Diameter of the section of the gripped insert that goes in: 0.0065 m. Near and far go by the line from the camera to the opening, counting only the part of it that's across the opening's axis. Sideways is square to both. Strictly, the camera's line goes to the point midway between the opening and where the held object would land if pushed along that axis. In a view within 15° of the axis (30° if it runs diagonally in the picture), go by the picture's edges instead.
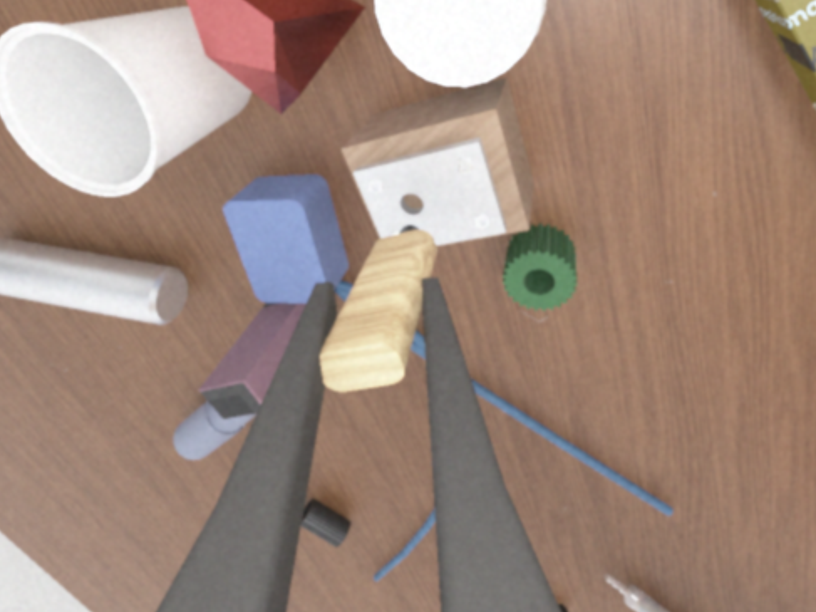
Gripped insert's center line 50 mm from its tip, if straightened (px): x=351, y=357
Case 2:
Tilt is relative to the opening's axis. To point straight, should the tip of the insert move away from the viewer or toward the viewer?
toward
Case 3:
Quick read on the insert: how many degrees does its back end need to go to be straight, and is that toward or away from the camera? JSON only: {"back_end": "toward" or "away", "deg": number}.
{"back_end": "away", "deg": 5}
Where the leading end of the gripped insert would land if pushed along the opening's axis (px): x=419, y=216
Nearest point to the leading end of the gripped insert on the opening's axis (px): x=402, y=221
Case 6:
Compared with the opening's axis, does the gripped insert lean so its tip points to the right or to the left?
Left
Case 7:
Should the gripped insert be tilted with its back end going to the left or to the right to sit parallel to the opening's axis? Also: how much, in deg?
Left, 2°
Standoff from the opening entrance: 10.6 mm
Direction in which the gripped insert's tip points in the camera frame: [0.12, -0.46, 0.88]
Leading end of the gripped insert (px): x=411, y=234
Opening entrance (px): x=411, y=204
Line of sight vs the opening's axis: 31°
